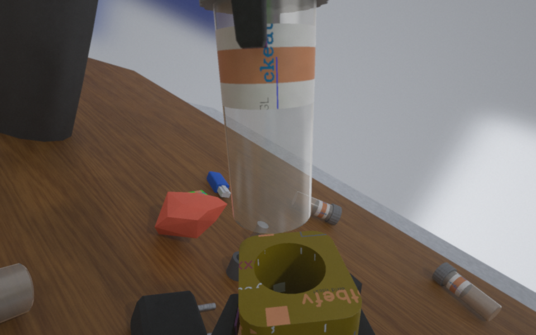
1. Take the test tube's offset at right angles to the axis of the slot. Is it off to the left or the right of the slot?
left

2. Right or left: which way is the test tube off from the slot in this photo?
It's off to the left.

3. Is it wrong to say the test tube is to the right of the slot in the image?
Yes

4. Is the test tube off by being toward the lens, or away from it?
Toward the lens, 1.7 mm.
